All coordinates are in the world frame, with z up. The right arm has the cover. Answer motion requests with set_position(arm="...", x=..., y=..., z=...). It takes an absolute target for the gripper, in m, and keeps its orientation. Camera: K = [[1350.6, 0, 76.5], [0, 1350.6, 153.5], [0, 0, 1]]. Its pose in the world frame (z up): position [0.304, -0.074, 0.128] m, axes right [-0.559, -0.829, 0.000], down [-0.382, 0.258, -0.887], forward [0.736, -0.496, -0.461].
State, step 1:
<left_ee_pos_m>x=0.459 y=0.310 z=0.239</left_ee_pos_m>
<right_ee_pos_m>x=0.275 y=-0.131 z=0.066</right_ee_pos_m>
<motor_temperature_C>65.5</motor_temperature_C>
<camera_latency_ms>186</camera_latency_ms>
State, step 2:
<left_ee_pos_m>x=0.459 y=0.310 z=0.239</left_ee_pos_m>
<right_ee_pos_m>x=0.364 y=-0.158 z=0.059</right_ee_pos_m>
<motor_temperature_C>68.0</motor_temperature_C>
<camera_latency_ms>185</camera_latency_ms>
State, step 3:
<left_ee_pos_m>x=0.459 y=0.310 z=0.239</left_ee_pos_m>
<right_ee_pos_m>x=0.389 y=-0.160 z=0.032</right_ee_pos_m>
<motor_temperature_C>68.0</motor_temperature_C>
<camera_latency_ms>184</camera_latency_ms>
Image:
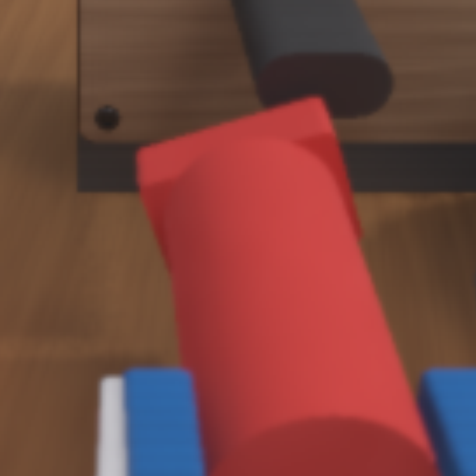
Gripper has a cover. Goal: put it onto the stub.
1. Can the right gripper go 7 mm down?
set_position(arm="right", x=0.389, y=-0.160, z=0.025)
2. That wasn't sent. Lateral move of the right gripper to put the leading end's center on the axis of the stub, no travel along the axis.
set_position(arm="right", x=0.383, y=-0.169, z=0.045)
